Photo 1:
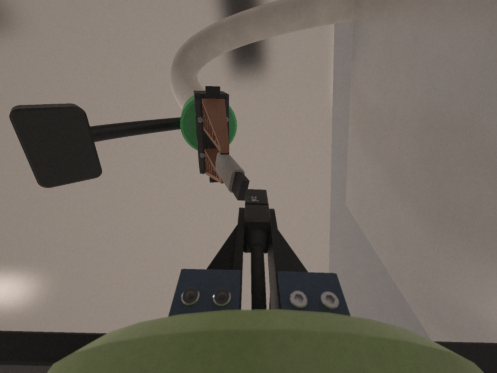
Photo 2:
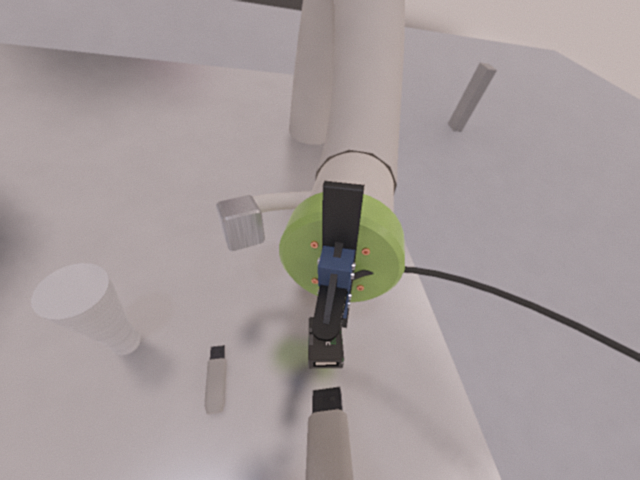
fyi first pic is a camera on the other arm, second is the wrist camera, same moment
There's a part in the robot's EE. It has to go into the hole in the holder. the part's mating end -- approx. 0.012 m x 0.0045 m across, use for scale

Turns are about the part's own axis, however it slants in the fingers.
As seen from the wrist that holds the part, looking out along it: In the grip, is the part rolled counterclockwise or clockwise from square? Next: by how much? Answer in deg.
Counterclockwise, 11 degrees
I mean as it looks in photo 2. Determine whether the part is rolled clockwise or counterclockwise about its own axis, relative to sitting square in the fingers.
Counterclockwise
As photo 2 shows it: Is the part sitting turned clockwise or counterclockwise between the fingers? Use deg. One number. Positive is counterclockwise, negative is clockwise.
11
